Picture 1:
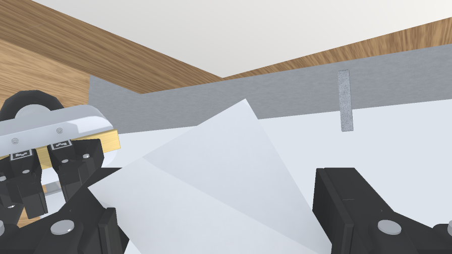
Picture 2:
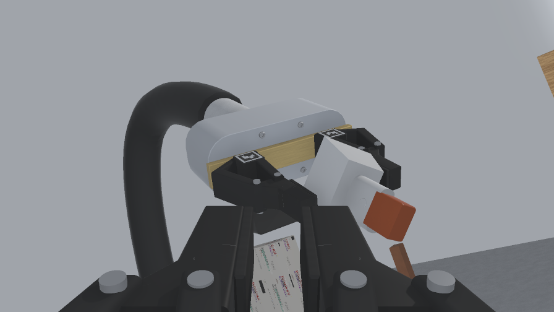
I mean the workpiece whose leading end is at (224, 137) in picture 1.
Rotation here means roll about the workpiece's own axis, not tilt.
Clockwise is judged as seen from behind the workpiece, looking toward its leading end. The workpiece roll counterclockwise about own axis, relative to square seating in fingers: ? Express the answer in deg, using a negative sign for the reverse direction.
31

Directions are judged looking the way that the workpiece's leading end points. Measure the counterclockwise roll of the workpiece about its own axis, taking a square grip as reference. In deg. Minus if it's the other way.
31

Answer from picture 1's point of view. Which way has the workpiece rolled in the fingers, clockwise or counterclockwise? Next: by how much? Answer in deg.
31 degrees counterclockwise

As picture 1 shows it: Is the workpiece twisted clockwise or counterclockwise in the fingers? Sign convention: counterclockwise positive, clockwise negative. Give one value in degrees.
31
